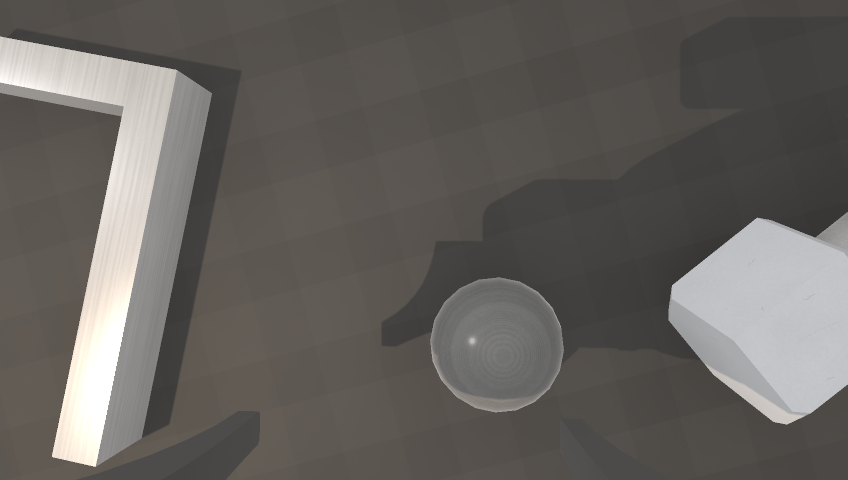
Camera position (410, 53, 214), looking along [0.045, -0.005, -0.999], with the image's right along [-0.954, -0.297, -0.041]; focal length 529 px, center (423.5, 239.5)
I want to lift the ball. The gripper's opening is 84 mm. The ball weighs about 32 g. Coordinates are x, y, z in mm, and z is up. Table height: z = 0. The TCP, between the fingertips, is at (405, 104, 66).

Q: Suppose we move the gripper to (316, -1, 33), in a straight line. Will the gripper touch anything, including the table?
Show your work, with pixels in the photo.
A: Path of the gripper's tip: (408, 430) to (761, 178)
Height above the table: 66 mm to 33 mm
After 67 mm, a finger hits the dumbbell at (753, 317).
Answer: Yes
